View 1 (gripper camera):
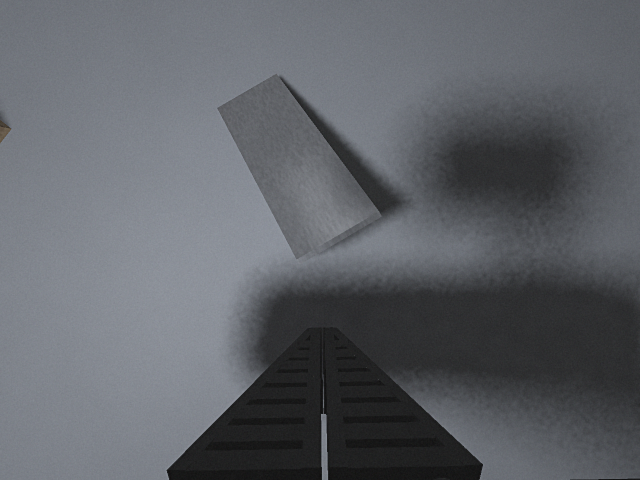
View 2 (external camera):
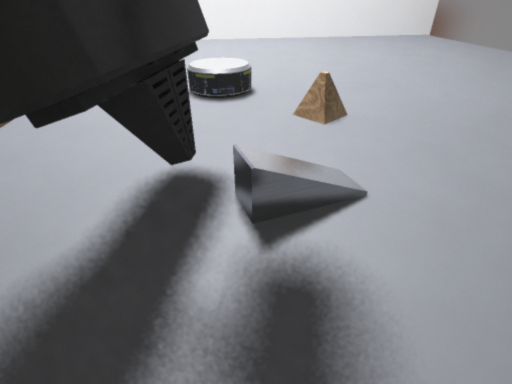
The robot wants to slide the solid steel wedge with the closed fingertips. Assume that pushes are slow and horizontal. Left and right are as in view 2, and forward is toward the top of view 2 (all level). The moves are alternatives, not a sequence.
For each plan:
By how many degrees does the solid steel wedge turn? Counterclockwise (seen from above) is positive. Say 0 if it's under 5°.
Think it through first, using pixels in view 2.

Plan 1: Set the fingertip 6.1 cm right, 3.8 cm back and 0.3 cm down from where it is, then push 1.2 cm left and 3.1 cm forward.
Center of mass: (286, 182)
Path: (289, 198) to (264, 168)
Looking along the push, its line passes 1.5 cm left of the center of mass.
Pushing on the left turns it clockwise.
Answer: -33

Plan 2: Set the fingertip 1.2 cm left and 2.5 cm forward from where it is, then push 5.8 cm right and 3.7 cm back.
Center of mass: (286, 182)
Path: (173, 142) to (260, 168)
Looking along the push, its line passes 1.8 cm right of the center of mass.
Pushing on the right turns it counterclockwise.
Answer: 18

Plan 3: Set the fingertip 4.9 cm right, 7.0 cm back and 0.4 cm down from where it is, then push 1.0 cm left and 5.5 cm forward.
Center of mass: (286, 182)
Path: (268, 243) to (247, 178)
Looking along the push, its line passes 2.6 cm left of the center of mass.
Pushing on the left turns it clockwise.
Answer: -22
